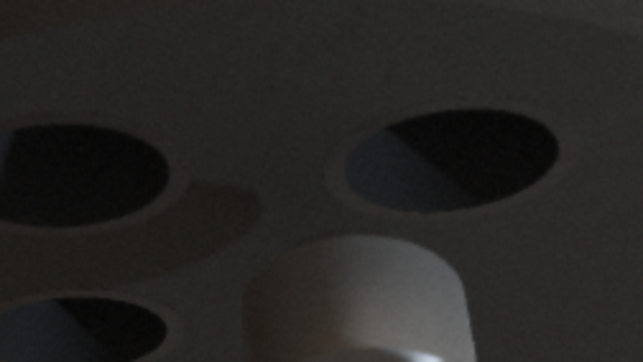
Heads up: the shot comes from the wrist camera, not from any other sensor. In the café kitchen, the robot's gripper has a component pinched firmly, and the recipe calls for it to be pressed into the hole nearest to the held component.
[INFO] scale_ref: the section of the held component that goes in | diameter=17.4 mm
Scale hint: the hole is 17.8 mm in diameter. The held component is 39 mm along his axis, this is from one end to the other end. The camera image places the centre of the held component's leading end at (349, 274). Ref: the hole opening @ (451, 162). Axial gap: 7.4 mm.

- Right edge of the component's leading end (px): (425, 266)
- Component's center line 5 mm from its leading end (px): (355, 333)
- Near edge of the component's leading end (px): (340, 227)
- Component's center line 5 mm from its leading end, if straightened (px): (357, 339)
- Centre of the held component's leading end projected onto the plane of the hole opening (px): (337, 185)
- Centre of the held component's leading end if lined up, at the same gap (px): (468, 251)
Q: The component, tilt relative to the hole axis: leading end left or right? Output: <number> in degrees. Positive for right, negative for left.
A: 0.8
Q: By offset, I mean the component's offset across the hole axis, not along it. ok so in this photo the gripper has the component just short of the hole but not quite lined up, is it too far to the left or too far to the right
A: too far to the left
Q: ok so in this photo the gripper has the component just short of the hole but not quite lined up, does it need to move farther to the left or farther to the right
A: farther to the right
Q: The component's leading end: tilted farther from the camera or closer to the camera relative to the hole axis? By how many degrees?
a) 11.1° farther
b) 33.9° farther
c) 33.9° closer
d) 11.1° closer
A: a
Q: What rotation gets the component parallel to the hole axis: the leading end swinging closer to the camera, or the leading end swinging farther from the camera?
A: Closer
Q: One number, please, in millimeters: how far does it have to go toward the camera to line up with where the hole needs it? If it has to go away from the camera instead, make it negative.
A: +1 mm
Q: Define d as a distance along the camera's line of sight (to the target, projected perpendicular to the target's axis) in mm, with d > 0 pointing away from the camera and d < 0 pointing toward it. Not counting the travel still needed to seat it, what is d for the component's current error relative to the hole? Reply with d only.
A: 1
